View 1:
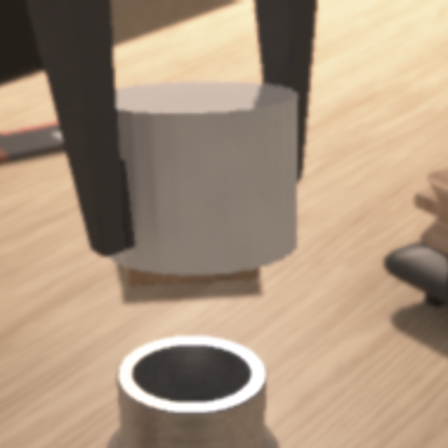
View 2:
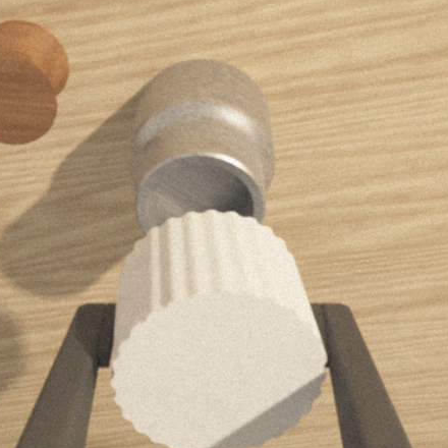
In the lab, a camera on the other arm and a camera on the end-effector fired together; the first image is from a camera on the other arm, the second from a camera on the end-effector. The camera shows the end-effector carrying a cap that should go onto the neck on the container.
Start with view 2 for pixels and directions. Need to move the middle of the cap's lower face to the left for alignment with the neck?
Yes

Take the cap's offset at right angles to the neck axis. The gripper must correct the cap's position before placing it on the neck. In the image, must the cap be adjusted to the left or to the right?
To the left

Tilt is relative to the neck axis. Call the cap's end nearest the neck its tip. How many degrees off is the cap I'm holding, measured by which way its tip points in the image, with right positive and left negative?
-4.4°

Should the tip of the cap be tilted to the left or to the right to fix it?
The tip should be tilted to the right.

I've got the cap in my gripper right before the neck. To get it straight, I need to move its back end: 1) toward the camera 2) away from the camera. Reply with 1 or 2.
2

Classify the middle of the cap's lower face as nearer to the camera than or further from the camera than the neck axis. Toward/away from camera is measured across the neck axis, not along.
Further
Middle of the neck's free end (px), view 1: (191, 372)
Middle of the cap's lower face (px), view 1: (200, 246)
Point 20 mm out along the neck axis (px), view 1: (190, 292)
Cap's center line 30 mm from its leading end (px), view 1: (194, 97)
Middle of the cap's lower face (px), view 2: (208, 289)
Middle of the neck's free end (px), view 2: (200, 210)
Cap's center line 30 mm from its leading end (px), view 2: (219, 378)
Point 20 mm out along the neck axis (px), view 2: (198, 258)
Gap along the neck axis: 30.3 mm
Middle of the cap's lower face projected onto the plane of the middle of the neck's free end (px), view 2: (209, 213)
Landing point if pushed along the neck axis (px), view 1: (202, 370)
